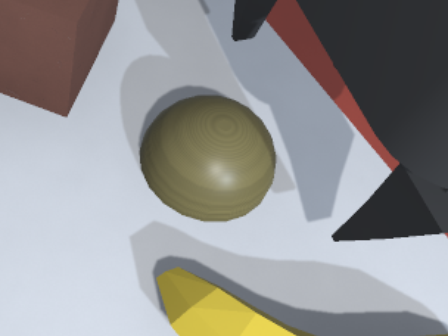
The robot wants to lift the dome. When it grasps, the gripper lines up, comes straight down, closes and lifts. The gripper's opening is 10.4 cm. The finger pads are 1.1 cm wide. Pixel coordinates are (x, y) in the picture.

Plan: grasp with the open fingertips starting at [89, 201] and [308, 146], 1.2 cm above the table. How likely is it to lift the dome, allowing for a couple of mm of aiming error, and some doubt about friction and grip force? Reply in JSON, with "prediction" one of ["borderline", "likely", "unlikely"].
{"prediction": "borderline"}
